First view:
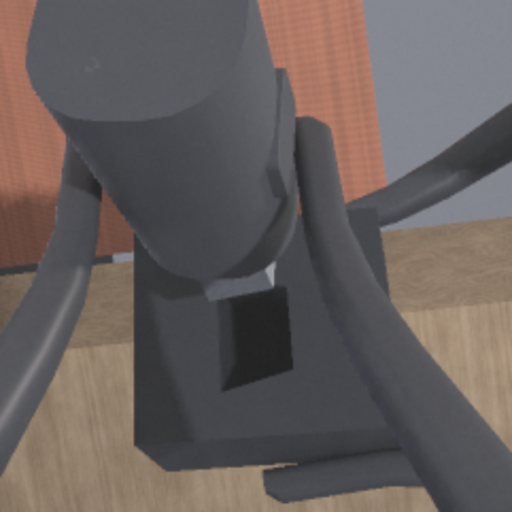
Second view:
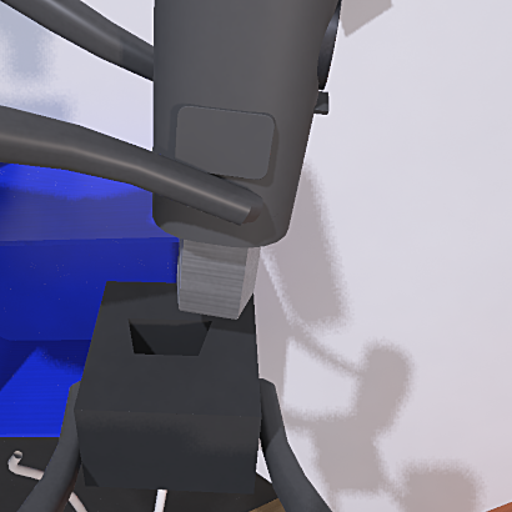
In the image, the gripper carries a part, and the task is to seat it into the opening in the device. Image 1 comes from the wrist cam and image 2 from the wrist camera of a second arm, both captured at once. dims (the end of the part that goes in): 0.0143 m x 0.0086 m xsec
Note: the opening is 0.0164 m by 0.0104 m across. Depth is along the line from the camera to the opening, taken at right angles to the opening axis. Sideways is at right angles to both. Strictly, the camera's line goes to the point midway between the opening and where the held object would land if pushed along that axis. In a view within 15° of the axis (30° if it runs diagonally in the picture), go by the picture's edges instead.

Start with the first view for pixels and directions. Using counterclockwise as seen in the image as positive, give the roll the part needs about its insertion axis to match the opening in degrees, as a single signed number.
7
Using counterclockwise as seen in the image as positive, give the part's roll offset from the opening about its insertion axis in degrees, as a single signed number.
-7
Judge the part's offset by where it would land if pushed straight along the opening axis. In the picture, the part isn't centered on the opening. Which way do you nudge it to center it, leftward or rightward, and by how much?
Leftward, 3.8 mm
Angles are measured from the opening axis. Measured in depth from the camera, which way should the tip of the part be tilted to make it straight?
Away from the camera
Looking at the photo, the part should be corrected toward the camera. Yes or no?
Yes
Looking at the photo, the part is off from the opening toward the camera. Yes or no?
No
